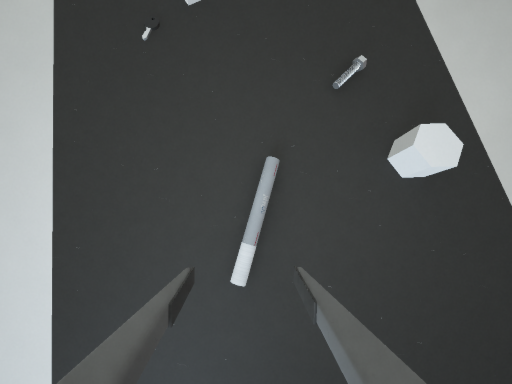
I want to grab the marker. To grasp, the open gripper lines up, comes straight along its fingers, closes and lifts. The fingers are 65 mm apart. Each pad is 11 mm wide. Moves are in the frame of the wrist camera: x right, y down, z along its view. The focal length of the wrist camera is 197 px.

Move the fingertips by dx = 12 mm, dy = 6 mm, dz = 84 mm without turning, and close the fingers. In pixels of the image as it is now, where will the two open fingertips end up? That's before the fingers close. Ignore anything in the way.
(229, 247) and (289, 247)

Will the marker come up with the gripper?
Yes

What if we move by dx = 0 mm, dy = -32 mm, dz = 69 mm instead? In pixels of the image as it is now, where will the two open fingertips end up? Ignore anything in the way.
(215, 213) and (280, 213)

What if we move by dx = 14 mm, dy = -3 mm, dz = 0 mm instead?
(215, 269) and (314, 269)

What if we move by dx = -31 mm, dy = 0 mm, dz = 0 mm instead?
(146, 274) and (247, 274)

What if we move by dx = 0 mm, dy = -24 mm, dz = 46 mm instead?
(210, 225) and (283, 225)
